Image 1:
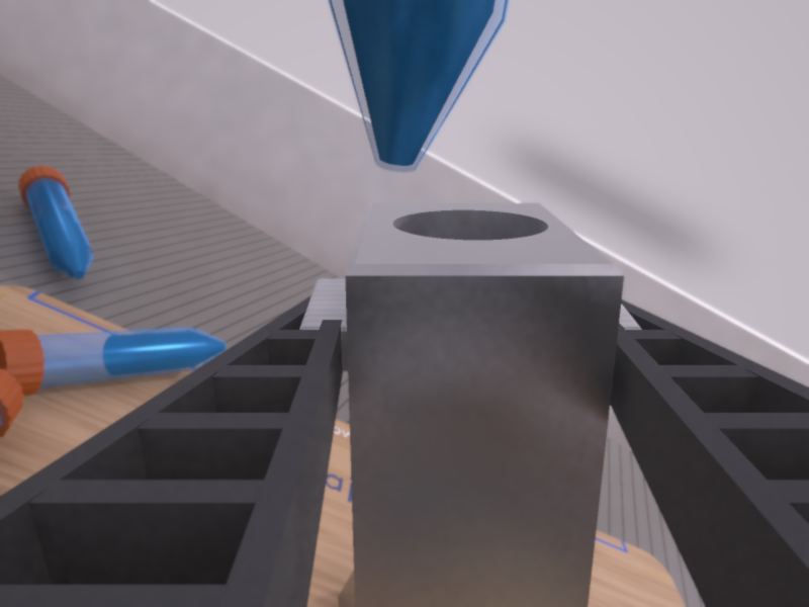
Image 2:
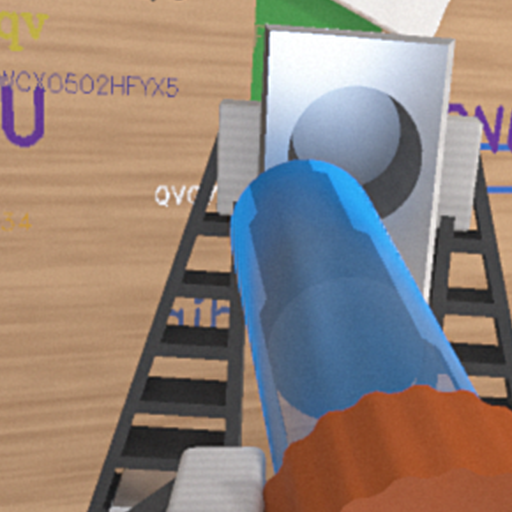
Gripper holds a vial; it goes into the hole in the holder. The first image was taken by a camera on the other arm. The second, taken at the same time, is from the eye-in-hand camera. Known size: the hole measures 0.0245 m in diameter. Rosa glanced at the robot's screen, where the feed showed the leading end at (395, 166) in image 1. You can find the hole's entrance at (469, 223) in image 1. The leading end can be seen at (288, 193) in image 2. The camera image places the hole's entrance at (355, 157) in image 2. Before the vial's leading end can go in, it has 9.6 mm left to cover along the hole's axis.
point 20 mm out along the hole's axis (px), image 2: (360, 170)
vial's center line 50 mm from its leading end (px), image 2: (328, 301)
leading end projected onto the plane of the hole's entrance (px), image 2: (289, 186)
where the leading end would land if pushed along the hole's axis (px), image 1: (396, 231)
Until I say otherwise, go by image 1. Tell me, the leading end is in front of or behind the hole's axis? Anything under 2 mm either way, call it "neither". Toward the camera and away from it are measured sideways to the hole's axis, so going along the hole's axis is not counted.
in front
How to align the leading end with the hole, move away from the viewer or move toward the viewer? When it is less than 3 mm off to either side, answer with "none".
away
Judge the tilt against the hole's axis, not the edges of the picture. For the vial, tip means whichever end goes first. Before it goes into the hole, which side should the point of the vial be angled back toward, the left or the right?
It should be angled back toward the right.
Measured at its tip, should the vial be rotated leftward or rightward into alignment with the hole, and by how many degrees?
Rightward, 8°
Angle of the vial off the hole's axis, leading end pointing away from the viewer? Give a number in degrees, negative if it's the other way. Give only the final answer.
+9
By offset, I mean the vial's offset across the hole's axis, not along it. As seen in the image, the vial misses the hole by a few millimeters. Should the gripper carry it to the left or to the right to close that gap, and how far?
To the right, 11 mm
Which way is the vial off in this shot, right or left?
It's off to the left.
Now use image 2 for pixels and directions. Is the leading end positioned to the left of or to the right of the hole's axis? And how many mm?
left, 12 mm
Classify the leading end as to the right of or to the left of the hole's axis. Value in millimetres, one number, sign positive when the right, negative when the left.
-12
